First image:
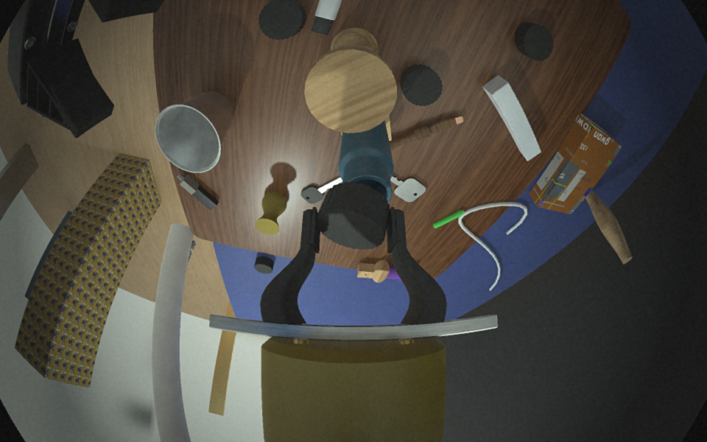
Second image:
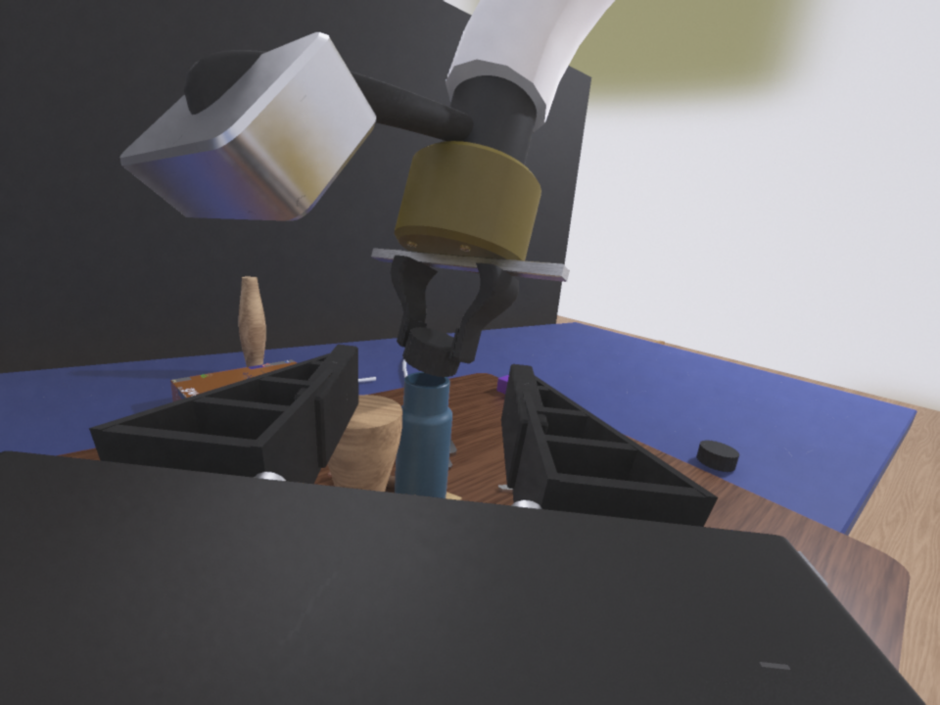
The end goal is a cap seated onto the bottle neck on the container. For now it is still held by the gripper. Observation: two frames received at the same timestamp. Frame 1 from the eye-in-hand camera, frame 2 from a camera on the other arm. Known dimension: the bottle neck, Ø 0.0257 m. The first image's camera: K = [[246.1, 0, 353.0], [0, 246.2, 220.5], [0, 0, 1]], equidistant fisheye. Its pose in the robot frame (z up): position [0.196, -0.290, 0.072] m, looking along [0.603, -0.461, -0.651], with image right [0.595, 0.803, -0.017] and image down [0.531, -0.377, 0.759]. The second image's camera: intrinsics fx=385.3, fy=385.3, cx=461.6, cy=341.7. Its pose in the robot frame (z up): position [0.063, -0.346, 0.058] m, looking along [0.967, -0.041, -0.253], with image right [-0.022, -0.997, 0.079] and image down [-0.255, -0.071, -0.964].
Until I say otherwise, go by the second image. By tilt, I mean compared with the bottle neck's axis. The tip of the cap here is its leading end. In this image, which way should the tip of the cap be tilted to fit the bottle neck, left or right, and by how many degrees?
Right, 15 degrees

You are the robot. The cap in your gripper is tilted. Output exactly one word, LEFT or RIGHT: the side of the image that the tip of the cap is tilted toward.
LEFT

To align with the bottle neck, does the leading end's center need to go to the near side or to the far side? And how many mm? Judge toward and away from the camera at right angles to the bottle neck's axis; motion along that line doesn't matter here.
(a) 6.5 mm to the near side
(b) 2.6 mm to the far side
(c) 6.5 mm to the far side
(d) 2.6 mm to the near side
c

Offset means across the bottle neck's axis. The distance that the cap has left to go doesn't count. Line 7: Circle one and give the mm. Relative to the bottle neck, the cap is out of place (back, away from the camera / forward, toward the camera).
Forward, toward the camera, 6.5 mm

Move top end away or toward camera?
away
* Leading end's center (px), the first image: (357, 205)
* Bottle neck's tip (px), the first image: (367, 195)
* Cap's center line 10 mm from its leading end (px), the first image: (352, 223)
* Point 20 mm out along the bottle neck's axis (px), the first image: (367, 225)
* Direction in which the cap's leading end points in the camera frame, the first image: [0.26, -0.80, 0.54]
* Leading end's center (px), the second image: (429, 363)
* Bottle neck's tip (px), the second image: (427, 379)
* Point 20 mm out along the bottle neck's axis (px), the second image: (429, 345)
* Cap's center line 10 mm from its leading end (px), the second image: (435, 346)
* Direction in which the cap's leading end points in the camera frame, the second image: [-0.34, 0.90, 0.28]
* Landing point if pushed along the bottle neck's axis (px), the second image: (428, 383)
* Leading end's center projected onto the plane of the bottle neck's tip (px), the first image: (357, 188)

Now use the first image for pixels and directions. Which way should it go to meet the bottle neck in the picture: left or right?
Right
